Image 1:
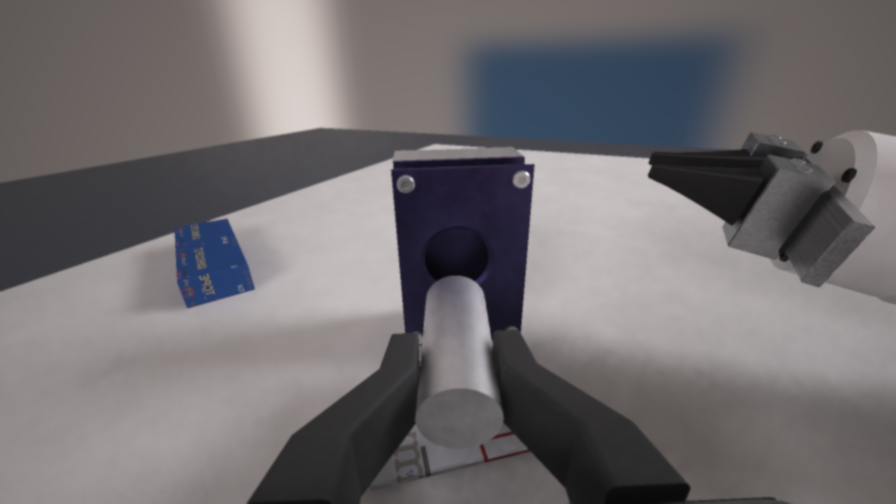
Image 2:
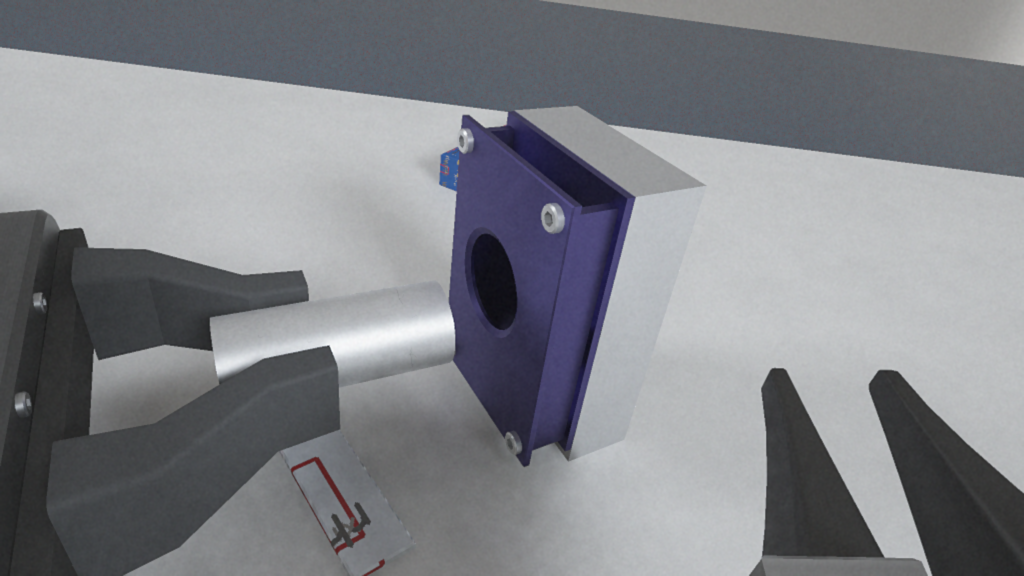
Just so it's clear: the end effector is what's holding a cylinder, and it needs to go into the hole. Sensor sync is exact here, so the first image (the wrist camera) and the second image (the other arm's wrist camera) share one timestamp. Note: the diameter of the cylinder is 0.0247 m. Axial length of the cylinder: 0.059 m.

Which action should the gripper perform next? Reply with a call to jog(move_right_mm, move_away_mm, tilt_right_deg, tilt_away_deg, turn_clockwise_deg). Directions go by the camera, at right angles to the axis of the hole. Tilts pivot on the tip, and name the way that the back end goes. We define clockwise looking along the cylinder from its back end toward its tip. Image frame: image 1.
jog(4.3, -11.7, 5, 0, 0)
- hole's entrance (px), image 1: [457, 260]
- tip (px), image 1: [455, 301]
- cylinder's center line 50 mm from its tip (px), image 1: [458, 394]
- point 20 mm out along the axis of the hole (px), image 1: [462, 283]
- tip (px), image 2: [440, 321]
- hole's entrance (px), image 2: [489, 282]
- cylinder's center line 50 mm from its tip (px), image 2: [258, 357]
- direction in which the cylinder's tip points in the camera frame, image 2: [0.91, -0.16, 0.39]
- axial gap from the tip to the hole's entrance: 13.6 mm
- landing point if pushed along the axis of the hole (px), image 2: [481, 311]
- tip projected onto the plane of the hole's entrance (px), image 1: [452, 284]
